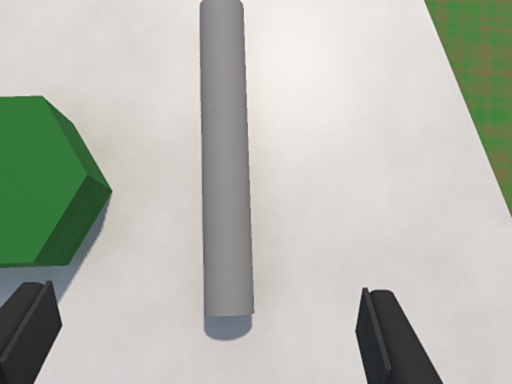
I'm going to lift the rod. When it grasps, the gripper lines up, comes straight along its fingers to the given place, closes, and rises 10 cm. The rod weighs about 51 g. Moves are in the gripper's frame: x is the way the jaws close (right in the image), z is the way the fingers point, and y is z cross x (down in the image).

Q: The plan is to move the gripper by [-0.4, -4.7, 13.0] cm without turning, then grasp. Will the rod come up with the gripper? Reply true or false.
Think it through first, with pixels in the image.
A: Open fingertips: [142, 7] and [307, 11]
Their height above the table: 4.4 cm
Way in: clear.
Between the pads: nothing. They close 2.3 cm short of it.
Answer: false

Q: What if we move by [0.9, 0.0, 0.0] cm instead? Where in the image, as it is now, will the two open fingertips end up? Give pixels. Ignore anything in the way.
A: [95, 303] and [396, 310]

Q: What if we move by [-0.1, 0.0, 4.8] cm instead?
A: [111, 199] and [329, 204]

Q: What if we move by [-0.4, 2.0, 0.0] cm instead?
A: [56, 361] and [333, 367]

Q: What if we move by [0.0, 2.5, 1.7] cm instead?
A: [95, 326] and [336, 331]

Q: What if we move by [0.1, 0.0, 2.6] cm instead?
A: [95, 238] and [344, 244]
